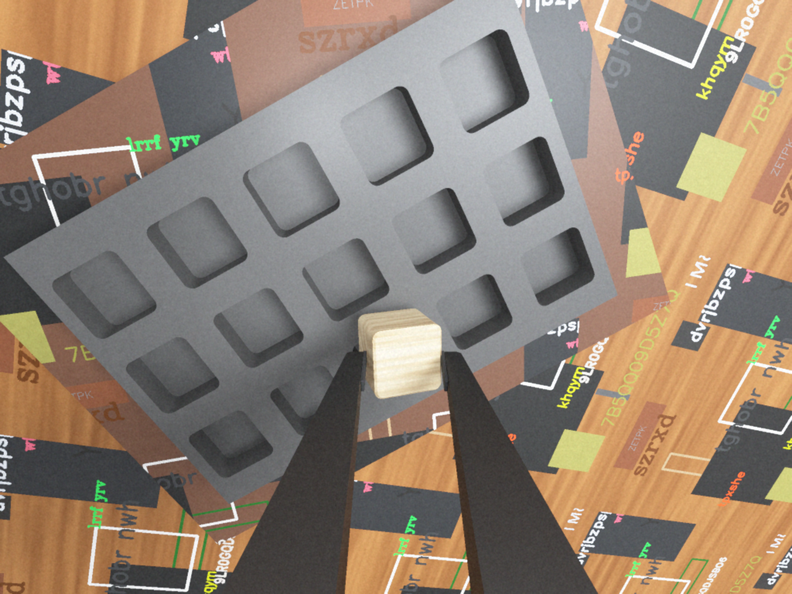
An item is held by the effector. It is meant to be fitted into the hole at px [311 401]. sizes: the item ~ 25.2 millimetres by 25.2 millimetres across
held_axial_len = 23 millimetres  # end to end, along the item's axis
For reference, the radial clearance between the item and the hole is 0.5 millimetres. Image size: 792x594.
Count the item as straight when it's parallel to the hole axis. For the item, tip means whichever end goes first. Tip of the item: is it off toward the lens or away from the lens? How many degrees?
Away from the lens, 5°
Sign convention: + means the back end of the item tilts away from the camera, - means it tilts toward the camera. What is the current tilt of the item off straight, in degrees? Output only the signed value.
-5
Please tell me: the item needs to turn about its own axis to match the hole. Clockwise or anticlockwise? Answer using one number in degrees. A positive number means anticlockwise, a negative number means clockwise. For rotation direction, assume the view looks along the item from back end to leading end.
27
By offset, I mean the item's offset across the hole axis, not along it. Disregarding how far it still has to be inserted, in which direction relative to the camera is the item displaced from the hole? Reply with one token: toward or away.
toward
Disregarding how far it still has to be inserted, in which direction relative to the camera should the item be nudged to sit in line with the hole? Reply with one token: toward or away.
away
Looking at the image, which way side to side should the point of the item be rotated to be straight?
Right
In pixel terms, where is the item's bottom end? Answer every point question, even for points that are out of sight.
x=389, y=341
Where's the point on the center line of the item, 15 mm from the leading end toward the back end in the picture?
x=401, y=354
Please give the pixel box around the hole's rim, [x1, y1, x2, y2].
[266, 362, 354, 438]
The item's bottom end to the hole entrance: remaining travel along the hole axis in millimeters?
4.5 mm
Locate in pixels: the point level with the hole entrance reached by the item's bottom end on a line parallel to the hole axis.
x=388, y=336
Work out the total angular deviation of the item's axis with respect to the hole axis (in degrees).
11
